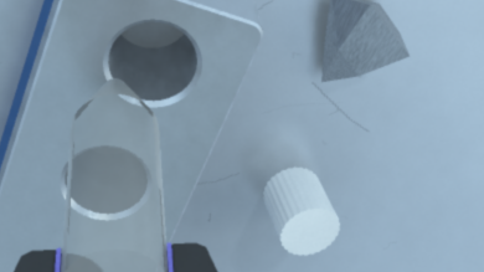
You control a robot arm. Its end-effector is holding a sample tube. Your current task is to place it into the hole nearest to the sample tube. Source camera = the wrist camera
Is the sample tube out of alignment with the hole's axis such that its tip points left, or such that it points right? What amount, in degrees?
Left, 2°

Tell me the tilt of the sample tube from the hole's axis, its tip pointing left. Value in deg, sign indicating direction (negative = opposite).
+2
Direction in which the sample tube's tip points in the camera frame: [-0.08, -0.59, 0.80]
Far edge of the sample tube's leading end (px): (115, 95)
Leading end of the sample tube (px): (115, 86)
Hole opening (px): (152, 64)

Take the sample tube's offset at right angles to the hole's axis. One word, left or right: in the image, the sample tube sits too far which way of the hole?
left

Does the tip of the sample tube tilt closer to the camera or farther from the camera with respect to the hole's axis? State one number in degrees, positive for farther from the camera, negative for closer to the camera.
-4
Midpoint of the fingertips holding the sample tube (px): (114, 253)
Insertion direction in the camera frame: [-0.05, -0.53, 0.85]

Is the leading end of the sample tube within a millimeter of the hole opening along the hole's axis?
Yes

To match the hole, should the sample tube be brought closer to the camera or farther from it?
Closer
